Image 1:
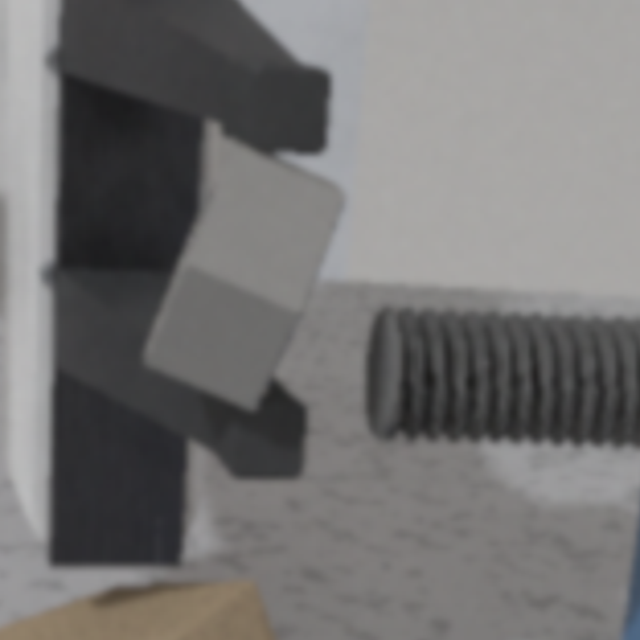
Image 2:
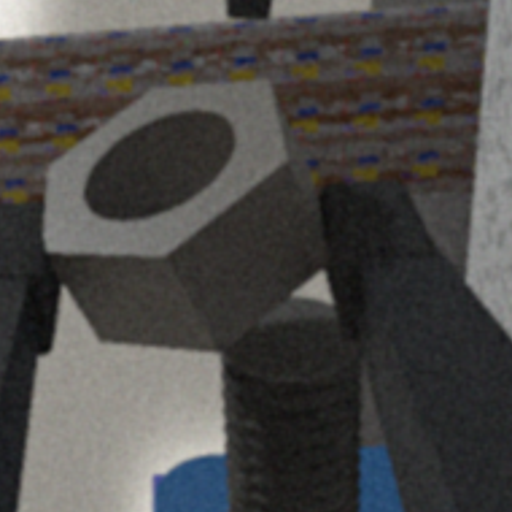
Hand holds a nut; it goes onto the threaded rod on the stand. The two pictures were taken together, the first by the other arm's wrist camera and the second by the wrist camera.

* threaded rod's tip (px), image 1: (377, 373)
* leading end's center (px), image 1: (298, 296)
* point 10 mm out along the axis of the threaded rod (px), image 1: (293, 370)
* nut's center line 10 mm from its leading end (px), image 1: (218, 261)
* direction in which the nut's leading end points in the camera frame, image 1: [0.92, 0.37, 0.16]
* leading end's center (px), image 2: (209, 258)
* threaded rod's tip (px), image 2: (289, 332)
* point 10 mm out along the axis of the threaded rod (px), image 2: (288, 255)
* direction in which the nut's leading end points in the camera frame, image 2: [0.43, 0.74, 0.52]
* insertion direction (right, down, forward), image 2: [0.10, 0.88, 0.46]
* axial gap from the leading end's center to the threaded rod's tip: 10.1 mm
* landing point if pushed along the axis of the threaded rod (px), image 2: (213, 336)
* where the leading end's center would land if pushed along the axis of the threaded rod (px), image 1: (384, 300)
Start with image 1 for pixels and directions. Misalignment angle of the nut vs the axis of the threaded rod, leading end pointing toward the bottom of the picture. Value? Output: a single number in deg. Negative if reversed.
21
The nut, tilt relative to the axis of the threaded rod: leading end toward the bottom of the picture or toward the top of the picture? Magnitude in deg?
down, 21°
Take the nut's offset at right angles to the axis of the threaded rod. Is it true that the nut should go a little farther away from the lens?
Yes
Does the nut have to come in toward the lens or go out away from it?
out
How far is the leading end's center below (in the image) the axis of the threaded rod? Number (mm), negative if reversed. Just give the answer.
-8.3
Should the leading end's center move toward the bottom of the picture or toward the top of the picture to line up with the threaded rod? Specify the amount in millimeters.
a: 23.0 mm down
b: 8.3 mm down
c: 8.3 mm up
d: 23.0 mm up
b
